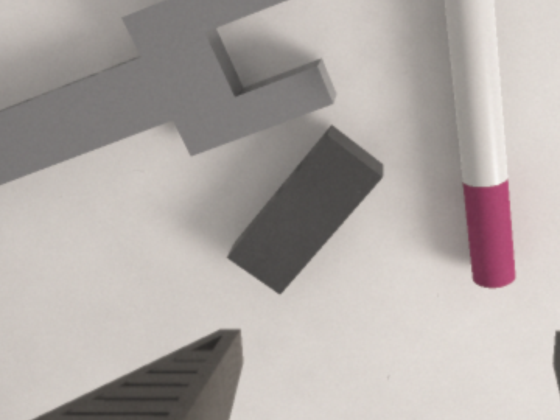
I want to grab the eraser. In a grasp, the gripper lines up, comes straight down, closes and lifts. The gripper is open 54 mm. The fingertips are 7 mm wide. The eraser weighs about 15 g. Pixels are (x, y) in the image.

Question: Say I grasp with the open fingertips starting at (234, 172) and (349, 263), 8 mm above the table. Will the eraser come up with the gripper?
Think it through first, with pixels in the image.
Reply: Way in: clear.
The fingers overlap it by 5 mm from their tips.
Width at the pads: 24 mm
Once gripped, the pads press on it head-on.
Weight: about 15 g
Center of mass: (305, 211), 5 mm horizontally from the middle of where it's gripped
The pads can hold that.
Answer: Yes.
